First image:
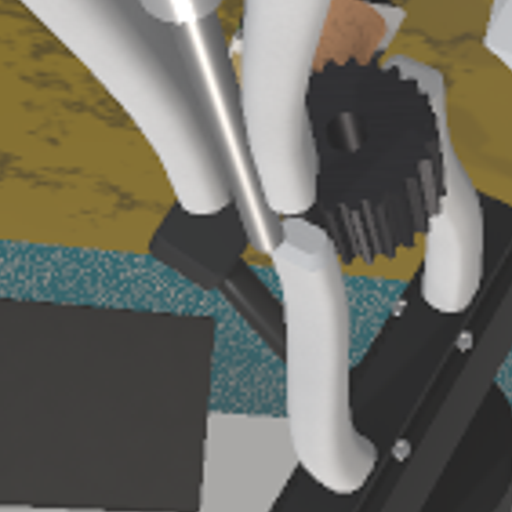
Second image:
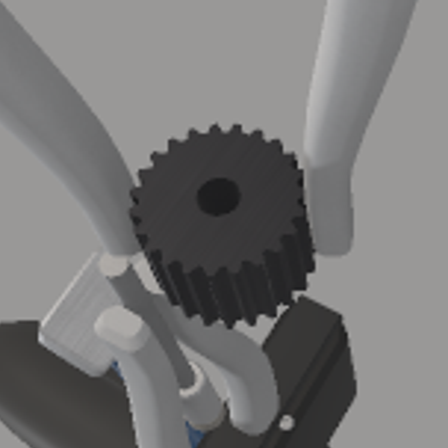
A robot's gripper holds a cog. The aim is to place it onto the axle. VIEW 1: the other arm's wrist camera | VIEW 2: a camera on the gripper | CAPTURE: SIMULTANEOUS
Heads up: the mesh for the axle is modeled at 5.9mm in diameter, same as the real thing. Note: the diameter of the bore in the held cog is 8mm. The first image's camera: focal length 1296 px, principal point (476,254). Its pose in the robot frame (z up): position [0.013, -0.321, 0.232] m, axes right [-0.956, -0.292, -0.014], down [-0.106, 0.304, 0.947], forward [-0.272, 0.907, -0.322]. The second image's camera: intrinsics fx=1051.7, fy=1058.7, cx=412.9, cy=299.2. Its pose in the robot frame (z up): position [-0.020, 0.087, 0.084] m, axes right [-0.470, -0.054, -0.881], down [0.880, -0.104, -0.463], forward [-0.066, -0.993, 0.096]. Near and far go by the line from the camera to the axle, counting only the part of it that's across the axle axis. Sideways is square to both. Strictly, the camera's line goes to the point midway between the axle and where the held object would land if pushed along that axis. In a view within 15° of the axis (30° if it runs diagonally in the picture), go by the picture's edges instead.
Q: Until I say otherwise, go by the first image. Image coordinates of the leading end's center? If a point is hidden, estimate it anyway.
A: (347,132)
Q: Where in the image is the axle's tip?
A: (267,236)
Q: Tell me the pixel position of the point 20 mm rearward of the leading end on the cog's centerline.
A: (362,187)
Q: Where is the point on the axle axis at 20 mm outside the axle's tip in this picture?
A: (283,284)
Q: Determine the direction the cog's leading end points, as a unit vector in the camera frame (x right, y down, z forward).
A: [-0.05, -0.44, -0.90]
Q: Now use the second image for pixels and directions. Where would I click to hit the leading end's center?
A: (236,254)
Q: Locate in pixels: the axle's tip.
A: (113,263)
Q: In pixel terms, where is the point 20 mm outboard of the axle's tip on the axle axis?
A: (83,214)
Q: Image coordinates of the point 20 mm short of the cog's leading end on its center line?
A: (219,199)
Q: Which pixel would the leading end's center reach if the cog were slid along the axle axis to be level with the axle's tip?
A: (238,261)
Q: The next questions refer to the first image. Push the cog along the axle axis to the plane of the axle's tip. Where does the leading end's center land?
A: (345,124)
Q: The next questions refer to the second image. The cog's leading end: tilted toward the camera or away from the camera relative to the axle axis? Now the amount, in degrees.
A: Toward, 2°
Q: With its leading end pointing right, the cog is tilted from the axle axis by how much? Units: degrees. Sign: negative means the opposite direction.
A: -2
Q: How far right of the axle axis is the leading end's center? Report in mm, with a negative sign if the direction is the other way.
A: 22.0
